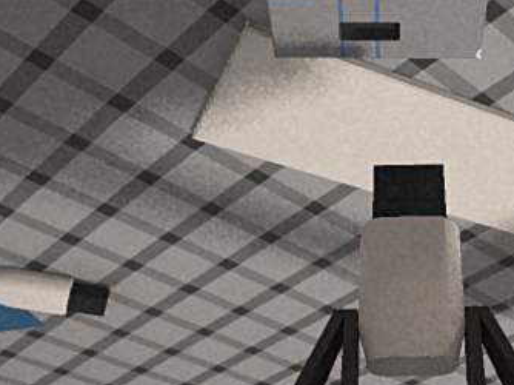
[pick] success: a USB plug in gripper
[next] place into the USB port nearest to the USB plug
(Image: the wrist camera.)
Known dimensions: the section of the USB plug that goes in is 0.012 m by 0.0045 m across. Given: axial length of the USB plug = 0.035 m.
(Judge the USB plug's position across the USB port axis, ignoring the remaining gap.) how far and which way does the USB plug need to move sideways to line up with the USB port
7.3 mm left
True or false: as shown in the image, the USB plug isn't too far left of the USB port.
True
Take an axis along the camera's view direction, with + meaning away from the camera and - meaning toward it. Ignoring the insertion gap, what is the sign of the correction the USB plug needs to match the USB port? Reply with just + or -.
-
